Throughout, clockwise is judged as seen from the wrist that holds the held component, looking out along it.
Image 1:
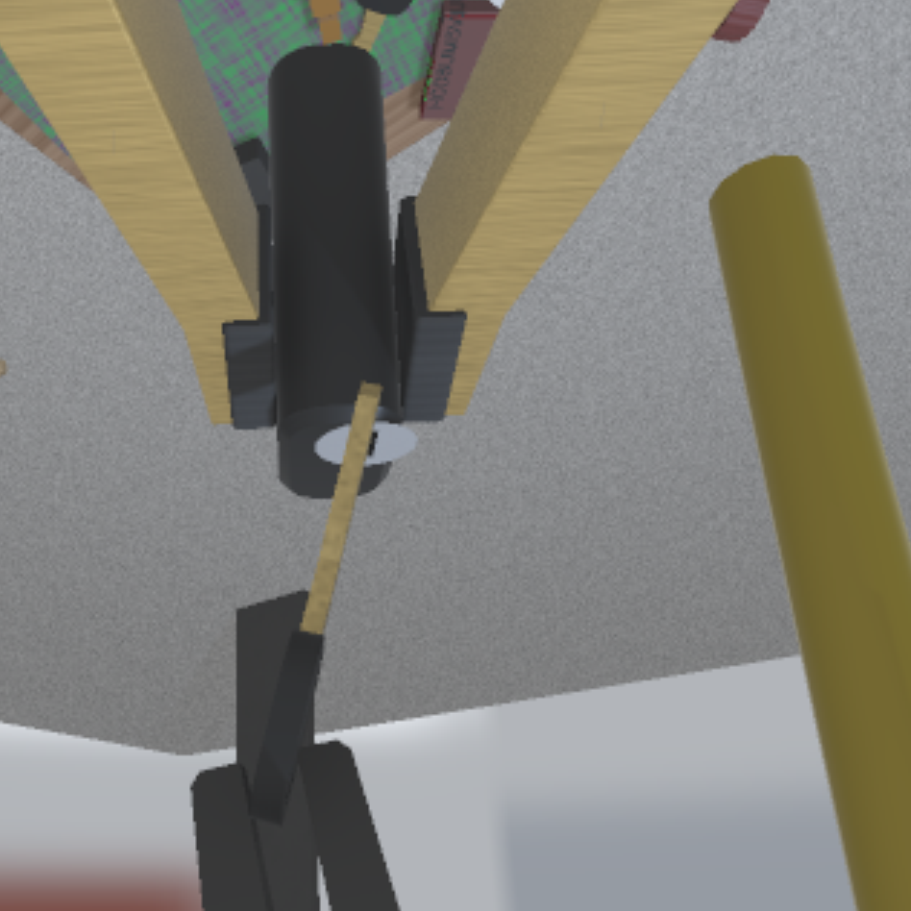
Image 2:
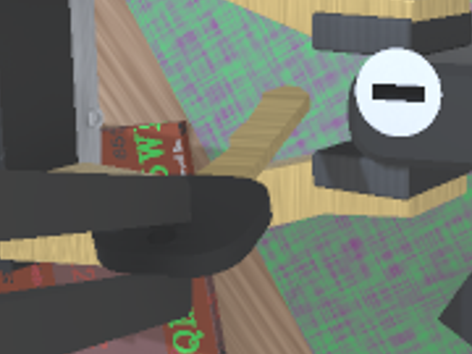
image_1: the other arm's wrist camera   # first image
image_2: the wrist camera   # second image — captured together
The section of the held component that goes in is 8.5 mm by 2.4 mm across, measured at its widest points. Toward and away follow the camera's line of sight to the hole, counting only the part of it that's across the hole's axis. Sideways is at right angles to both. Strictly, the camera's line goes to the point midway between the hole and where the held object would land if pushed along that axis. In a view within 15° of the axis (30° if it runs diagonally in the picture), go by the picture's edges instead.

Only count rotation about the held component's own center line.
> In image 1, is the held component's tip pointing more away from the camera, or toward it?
away
